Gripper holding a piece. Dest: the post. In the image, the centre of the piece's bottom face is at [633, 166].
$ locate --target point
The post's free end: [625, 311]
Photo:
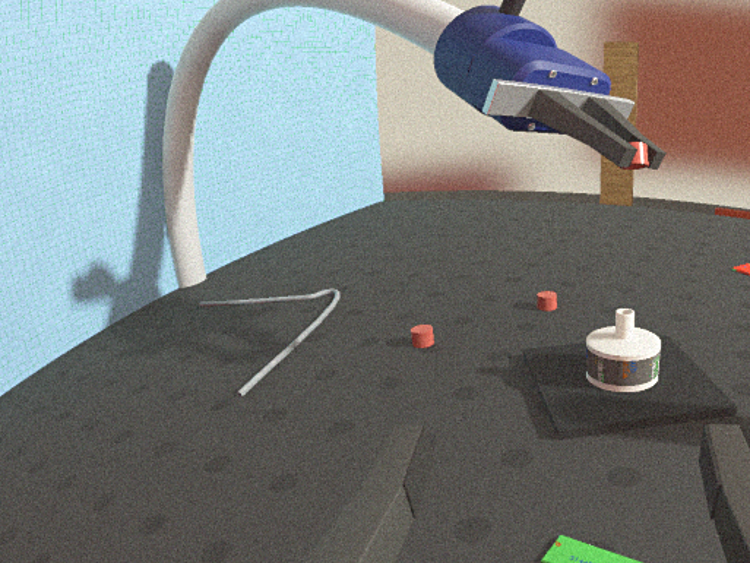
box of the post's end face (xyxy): [615, 308, 634, 314]
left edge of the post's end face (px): [615, 311]
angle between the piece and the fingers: 48 degrees
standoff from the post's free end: 85.0 mm
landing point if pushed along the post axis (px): [626, 310]
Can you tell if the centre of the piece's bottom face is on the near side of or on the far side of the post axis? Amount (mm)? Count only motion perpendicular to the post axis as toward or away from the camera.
Hard to tell from this view: somewhere between 1.0 mm to the near side and 10.0 mm to the far side. A closer look or another angle would help.
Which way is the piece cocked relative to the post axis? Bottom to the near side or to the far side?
near side
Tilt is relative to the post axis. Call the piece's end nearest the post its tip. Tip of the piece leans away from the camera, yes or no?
No
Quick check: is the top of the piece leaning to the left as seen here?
Yes.
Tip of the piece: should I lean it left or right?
Left.
